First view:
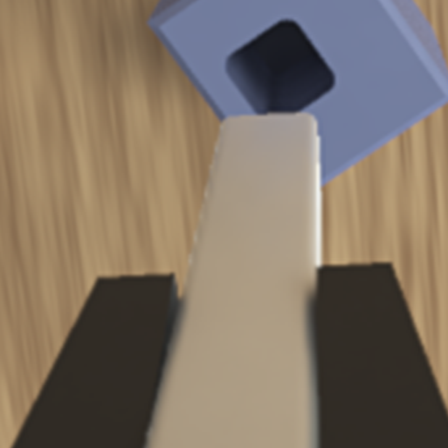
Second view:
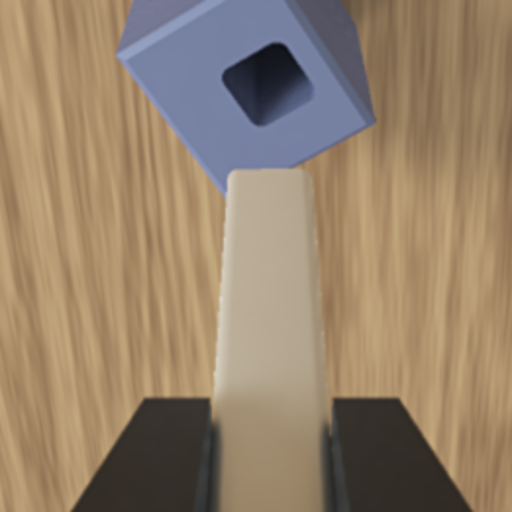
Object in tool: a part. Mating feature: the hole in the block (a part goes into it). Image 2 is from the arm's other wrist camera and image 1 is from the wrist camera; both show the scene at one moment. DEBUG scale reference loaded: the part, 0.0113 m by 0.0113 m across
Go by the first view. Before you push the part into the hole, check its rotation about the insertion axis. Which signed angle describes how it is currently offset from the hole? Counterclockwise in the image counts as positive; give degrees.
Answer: -32°
